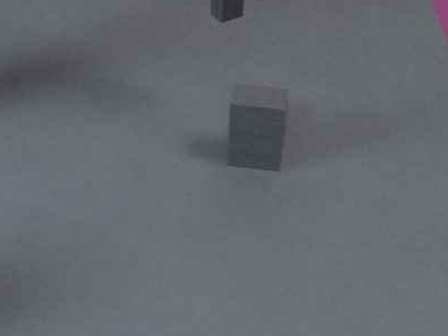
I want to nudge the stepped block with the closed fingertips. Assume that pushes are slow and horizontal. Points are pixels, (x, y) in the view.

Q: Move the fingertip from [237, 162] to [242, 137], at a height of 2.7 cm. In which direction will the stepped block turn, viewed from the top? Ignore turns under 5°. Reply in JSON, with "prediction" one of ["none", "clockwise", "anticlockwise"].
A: {"prediction": "clockwise"}
